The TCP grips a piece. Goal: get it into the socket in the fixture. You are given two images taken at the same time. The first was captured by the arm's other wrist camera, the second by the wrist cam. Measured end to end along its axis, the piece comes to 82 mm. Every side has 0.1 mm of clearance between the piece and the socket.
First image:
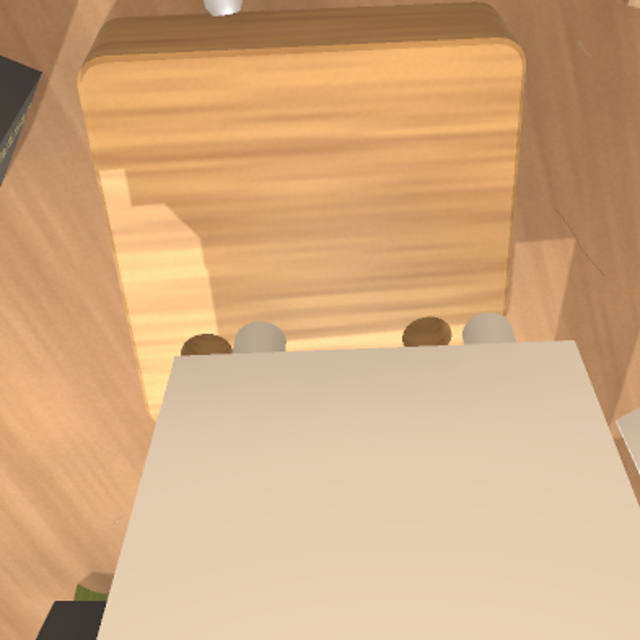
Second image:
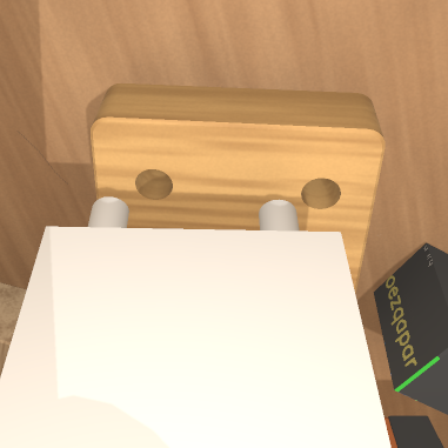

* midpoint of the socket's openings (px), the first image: (318, 345)
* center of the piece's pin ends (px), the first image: (374, 335)
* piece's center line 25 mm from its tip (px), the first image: (379, 434)
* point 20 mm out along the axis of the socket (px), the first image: (323, 425)
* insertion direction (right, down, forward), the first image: [-0.11, -0.53, 0.84]
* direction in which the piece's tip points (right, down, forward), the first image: [-0.05, -0.47, 0.88]
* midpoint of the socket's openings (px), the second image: (236, 189)
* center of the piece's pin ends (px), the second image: (193, 210)
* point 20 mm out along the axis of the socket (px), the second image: (233, 245)
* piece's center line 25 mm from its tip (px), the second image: (191, 292)
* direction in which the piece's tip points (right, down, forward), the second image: [0.04, -0.59, 0.80]
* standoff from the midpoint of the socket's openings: 3.7 mm
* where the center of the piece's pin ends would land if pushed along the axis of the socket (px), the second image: (195, 201)
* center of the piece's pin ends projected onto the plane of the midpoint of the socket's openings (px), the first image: (372, 322)
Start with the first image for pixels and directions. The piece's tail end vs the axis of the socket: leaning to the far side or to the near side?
near side
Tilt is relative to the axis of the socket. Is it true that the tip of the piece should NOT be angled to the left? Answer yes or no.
no
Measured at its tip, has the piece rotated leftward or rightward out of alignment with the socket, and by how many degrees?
Rightward, 3°
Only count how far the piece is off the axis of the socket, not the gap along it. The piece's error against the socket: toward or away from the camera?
Toward
